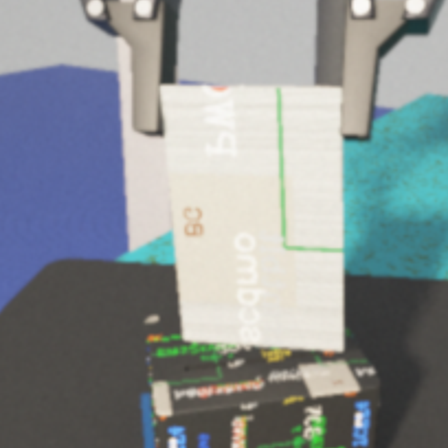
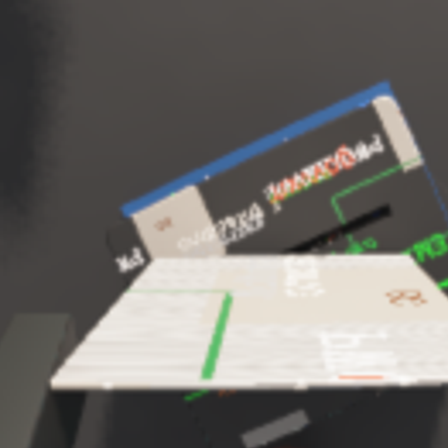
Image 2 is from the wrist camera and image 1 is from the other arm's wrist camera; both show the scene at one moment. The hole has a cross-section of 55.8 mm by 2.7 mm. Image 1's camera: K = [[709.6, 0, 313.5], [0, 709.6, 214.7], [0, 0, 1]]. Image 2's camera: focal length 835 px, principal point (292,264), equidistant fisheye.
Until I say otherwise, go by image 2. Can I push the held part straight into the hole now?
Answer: Not yet. Swing the held part's tail end 3° to the left, pivoting on its tip. Twist it 24° anticlockwise, as seen from its tail end. Move the held part 2 mm to the left and 2 mm toward the bottom of the picture. Then slide it straight in.
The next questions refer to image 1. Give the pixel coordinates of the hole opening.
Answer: (268,359)
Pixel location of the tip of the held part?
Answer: (262,345)
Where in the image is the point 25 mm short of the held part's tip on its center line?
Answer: (258,277)
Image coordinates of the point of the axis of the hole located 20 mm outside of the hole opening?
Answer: (269,306)
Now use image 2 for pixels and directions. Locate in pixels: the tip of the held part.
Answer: (281,258)
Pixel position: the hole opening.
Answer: (275,261)
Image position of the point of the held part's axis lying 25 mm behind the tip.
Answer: (281,281)
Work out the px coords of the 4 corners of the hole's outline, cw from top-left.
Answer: (161,307), (388,203), (393,214), (167,318)
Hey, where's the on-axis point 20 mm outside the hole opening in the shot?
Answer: (268,279)
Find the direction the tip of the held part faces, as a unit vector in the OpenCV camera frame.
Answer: [-0.02, -0.17, 0.99]
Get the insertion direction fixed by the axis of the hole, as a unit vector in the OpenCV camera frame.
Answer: [0.04, -0.17, 0.98]
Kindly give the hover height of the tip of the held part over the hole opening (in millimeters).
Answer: 6 mm
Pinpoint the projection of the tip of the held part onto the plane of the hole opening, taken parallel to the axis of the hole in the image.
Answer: (283,253)
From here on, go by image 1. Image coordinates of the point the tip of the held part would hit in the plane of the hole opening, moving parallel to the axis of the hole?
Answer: (262,361)
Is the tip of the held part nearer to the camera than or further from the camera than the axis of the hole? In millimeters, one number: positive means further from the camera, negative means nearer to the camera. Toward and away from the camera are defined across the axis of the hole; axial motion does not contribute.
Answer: -1
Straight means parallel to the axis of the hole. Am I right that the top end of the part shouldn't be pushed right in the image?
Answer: No
